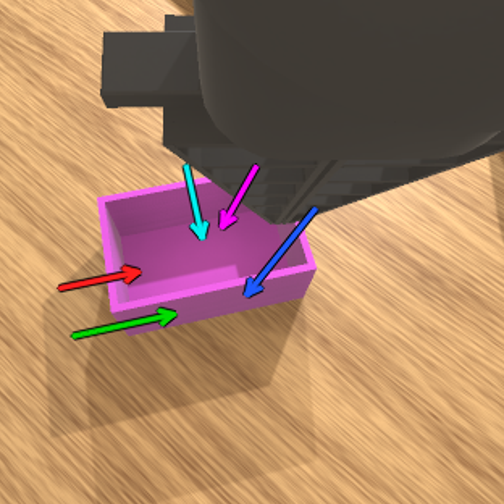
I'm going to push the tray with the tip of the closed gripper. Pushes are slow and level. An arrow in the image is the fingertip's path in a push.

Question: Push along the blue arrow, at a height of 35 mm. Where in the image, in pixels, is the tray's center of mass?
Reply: [205, 253]

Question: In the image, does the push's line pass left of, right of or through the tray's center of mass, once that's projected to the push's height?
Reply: Right of it

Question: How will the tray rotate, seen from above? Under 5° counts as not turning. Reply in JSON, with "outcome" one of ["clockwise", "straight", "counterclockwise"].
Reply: {"outcome": "clockwise"}
